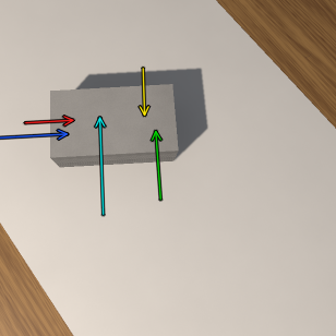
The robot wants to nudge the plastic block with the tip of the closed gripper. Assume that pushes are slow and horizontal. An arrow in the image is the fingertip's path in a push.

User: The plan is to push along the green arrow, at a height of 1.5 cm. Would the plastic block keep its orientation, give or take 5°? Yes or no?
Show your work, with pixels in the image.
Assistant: The push goes from (160, 199) to (155, 131).
In the image, it goes mostly up.
The center of mass is at (114, 127).
The push's line passes right of the center of mass.
Pushing up, right of the center of mass, turns it counterclockwise.
Answer: No
